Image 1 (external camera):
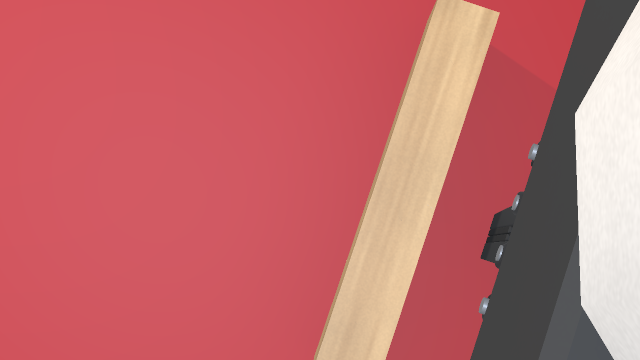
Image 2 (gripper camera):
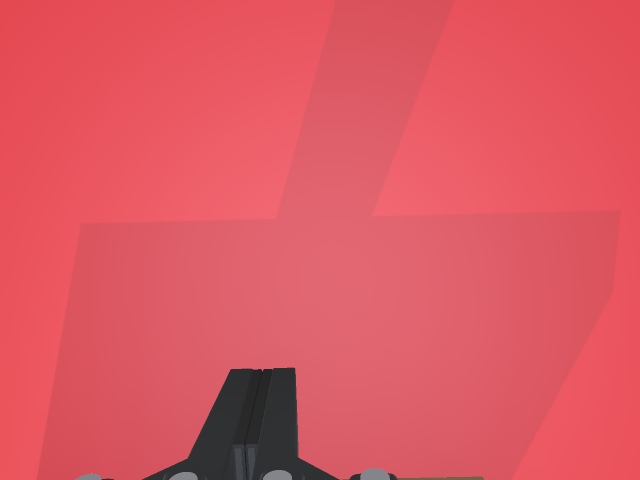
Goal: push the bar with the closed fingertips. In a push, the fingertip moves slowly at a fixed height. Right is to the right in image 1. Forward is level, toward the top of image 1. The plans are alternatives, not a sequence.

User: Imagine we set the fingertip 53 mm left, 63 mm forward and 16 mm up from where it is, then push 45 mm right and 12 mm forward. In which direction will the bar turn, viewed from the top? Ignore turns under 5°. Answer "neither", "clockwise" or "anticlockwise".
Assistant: clockwise

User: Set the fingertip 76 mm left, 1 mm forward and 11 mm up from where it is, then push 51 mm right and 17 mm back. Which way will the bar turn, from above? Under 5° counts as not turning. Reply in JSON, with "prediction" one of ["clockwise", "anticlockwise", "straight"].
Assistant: {"prediction": "anticlockwise"}

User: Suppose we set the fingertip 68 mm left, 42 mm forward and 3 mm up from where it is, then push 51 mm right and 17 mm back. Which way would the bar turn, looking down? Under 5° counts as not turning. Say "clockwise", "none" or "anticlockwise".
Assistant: clockwise

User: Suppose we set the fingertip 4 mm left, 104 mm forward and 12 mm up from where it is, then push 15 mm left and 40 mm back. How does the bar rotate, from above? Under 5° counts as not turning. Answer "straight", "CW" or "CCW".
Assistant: straight

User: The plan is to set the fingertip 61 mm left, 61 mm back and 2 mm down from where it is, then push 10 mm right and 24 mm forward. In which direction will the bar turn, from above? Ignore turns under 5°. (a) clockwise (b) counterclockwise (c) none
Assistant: c

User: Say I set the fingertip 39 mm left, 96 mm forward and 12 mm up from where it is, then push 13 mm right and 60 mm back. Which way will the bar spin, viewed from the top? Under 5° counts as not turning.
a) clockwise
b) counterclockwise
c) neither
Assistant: a

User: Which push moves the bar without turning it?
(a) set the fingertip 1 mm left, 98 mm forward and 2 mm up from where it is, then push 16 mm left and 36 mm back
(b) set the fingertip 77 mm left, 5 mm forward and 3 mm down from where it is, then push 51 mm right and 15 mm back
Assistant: (a)

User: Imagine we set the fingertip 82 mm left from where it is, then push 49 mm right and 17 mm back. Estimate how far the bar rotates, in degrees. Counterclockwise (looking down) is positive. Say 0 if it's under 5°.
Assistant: 29
